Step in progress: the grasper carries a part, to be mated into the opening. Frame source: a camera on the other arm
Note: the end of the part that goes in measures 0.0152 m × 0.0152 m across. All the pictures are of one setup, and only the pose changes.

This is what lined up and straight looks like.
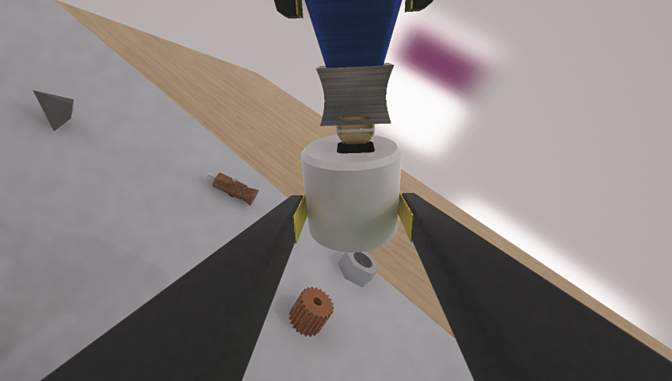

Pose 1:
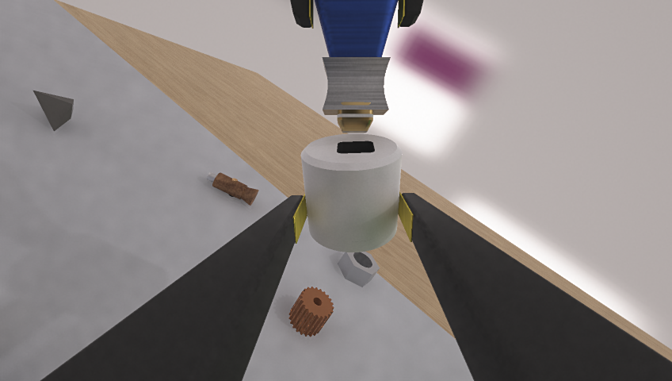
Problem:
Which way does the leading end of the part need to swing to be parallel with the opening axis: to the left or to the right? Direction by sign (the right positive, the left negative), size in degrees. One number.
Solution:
2
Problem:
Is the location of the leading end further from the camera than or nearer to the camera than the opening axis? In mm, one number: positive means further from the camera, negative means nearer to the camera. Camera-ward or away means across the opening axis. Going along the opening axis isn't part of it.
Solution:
7
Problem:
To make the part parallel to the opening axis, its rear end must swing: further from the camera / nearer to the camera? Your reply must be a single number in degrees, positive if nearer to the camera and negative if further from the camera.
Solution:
20
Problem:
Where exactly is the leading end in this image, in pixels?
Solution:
(354, 132)
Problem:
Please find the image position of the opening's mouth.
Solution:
(355, 146)

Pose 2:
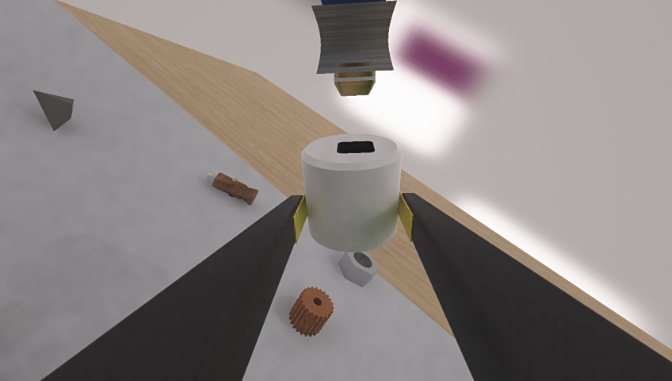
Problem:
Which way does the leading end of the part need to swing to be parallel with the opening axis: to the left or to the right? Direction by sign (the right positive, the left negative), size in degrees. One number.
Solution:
0
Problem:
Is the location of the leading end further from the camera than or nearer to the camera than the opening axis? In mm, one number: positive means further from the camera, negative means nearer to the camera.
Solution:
0
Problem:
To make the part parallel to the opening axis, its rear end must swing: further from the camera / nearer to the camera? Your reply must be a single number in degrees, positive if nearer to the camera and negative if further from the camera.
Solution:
0
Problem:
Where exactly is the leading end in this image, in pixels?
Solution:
(354, 93)
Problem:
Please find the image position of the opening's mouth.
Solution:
(355, 146)

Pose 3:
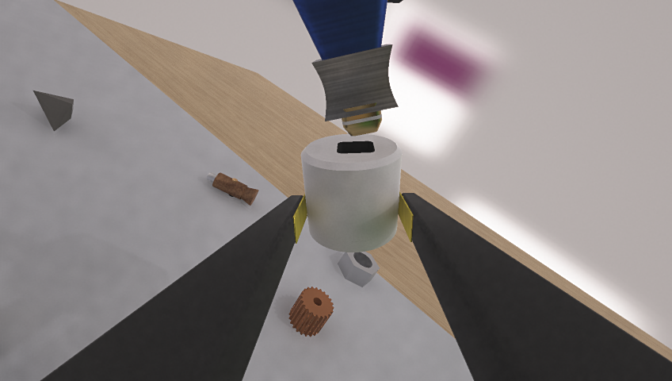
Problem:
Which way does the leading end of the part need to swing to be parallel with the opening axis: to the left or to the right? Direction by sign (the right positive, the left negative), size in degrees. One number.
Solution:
-9
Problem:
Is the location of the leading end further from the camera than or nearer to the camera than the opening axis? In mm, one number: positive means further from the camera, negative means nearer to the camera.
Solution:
-3
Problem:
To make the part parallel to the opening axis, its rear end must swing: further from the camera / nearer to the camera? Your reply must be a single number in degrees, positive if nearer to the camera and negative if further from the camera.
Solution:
-1
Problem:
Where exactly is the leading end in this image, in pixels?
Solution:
(363, 130)
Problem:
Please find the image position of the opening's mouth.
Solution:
(355, 146)

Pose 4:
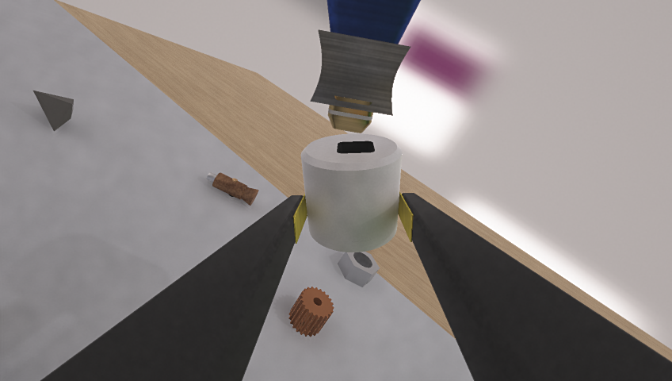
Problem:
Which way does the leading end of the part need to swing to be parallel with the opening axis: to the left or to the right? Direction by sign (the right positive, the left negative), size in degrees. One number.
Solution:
12
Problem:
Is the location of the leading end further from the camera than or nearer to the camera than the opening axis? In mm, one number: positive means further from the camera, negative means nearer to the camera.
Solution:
-13
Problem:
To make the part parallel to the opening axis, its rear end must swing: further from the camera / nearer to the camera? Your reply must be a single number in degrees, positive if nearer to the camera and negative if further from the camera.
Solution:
-2
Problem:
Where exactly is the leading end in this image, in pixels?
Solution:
(347, 126)
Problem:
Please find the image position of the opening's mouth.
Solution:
(355, 146)

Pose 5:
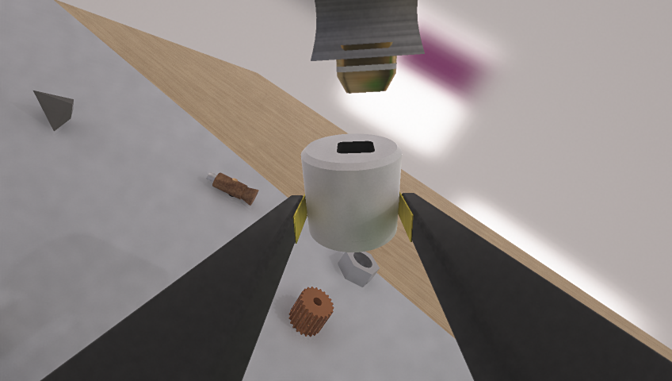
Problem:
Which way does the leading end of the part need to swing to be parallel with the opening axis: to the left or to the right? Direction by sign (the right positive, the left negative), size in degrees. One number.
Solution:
-1
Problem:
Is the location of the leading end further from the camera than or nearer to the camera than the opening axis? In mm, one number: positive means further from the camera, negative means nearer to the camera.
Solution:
-32
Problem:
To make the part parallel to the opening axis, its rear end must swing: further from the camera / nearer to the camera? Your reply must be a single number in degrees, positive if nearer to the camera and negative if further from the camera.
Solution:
0
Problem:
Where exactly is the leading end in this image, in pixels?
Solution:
(365, 89)
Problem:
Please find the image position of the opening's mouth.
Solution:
(355, 146)

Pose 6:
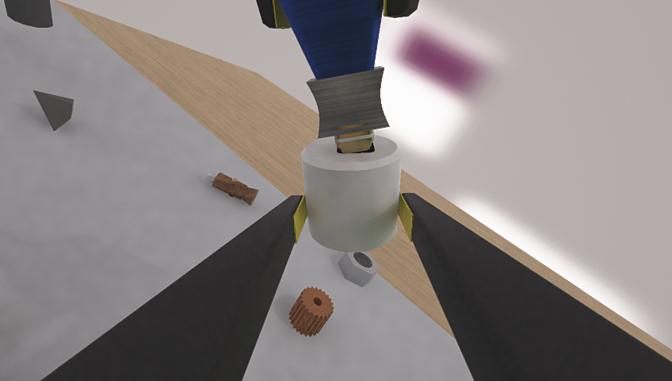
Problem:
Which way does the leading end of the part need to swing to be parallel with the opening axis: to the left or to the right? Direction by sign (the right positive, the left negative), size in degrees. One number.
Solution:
-7
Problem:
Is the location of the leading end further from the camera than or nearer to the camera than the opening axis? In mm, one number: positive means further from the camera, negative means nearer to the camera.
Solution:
-4
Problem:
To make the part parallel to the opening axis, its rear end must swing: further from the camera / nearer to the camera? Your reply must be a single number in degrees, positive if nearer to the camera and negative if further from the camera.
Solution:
1
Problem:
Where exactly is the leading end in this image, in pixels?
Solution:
(355, 147)
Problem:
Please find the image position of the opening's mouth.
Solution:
(355, 146)

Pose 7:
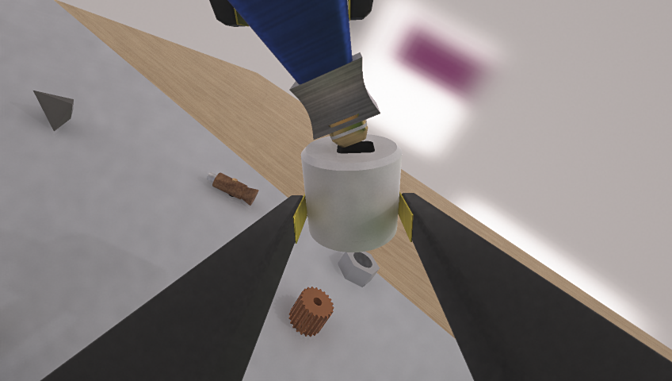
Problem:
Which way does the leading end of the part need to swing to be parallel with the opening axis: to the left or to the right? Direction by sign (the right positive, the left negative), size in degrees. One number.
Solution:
-20
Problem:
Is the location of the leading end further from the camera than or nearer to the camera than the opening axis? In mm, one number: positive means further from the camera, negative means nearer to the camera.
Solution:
-1
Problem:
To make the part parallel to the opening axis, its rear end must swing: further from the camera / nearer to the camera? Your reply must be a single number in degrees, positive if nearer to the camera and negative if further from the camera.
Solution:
-5
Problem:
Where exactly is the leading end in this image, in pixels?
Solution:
(353, 139)
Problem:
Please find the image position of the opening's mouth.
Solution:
(355, 146)
